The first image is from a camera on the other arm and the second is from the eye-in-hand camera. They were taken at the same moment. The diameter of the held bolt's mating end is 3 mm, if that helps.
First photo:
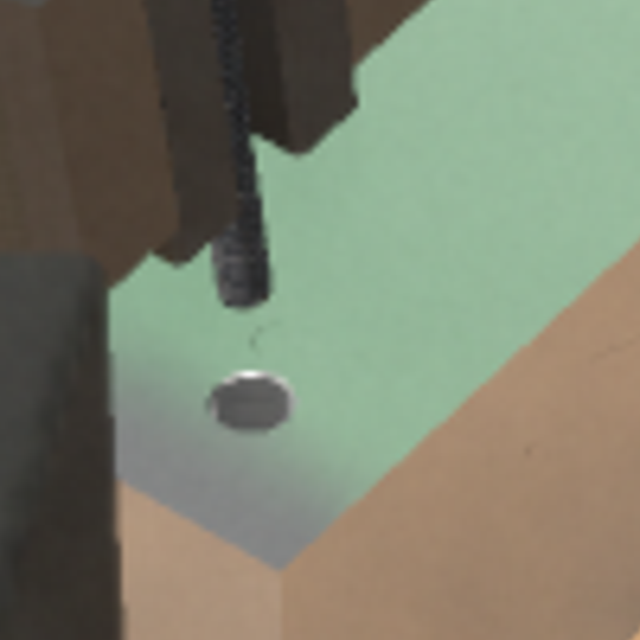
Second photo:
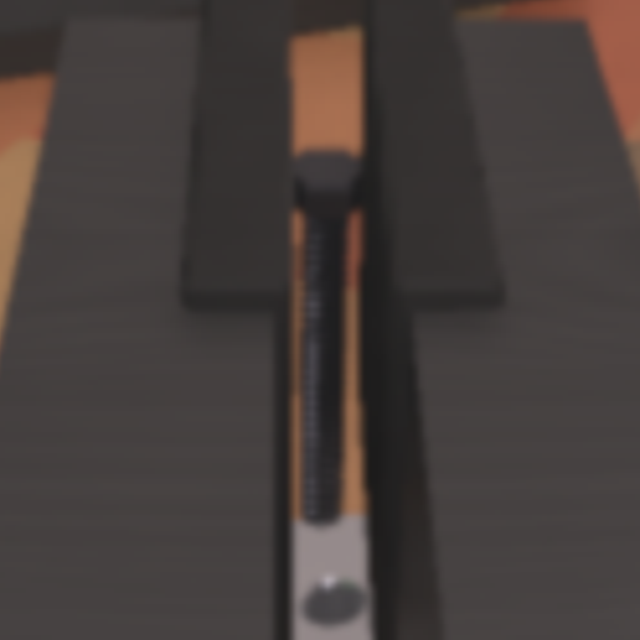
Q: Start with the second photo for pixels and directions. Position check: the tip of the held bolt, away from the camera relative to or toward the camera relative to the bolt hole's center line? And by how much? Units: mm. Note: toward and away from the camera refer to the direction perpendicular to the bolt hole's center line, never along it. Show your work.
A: The second photo: bottom at (321, 514), bolt hole at (332, 602)
The first photo: bottom at (245, 291), bolt hole at (252, 402)
Let g be the gap along the axis, d the offset away from the second photo's camera, and s the offset to the right in the second photo
s ≈ 0.0 mm
In the second photo it looks 5.7 mm out along the axis: 0.74 g + 0.67 d = 5.7
In the first photo it looks 5.7 mm out along the axis: 0.71 g - 0.44 d - 0.55 s = 5.7
Solving: g = 7.9 mm, d = -0.2 mm
=> Toward, 0.2 mm
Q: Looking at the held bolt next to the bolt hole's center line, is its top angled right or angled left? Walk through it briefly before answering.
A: Bottom at (321, 514)
20 mm back along its center line: (325, 249)
If it were straight, that would be at (288, 251)
The difference has a component of 37.0 px right
At about 17.1 px/mm, that's 37.0 / 17.1 = 2.2 mm
Its top leans asin(2.2 / 20) = 6° that way, so its bottom points left
=> Right
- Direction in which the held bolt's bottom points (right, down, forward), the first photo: [0.04, 0.72, 0.69]
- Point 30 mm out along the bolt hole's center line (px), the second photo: (284, 218)
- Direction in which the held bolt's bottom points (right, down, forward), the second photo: [0.00, 0.94, 0.35]
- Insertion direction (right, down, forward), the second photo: [0.11, 0.93, 0.35]
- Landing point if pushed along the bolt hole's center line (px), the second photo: (332, 604)
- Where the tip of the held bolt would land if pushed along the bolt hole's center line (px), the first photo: (249, 400)
